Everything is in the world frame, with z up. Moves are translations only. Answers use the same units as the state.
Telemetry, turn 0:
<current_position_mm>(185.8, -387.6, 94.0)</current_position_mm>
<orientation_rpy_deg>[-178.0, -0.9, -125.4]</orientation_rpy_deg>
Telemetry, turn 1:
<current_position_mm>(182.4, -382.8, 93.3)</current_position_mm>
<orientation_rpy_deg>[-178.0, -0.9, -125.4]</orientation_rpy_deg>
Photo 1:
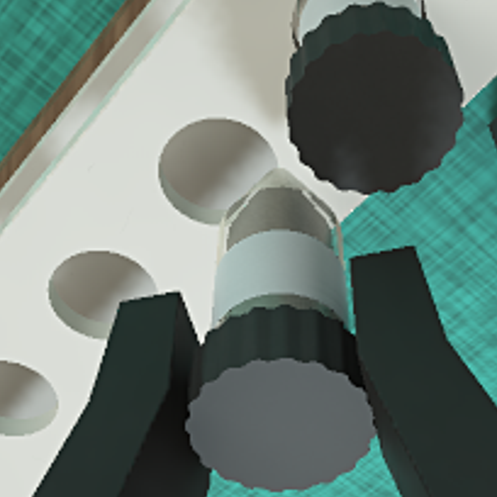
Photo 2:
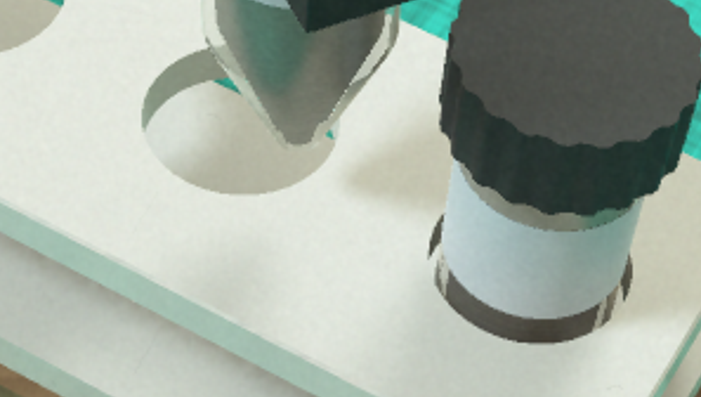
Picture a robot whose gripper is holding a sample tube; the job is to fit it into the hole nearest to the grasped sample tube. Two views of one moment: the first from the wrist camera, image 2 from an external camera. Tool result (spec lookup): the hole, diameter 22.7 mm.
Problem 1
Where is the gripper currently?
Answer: (182.4, -382.8, 93.3)

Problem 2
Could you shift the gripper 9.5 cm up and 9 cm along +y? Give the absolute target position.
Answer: (182.4, -292.8, 188.3)

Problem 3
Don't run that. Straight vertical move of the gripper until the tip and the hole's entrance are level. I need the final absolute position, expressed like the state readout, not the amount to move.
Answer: (182.4, -382.8, 83.7)

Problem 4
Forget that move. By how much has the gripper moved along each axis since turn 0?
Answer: (-3.4, 4.8, -0.7)

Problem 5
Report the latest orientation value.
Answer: [-178.0, -0.9, -125.4]
